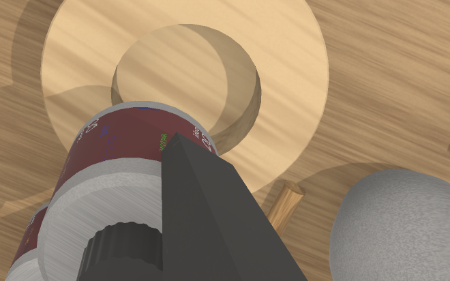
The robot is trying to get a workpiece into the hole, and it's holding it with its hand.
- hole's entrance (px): [185, 96]
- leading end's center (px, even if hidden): [144, 167]
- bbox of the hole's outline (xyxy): [111, 24, 261, 163]
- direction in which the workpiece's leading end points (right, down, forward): [0.07, -0.35, 0.94]

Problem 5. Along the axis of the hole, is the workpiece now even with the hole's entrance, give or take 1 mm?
no
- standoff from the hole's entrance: 27 mm
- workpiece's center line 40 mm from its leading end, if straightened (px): [132, 255]
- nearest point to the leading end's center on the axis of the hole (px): [184, 134]
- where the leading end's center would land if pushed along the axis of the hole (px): [150, 126]

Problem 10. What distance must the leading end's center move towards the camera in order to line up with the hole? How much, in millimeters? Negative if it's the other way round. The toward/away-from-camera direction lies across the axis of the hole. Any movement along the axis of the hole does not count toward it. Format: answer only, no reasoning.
11
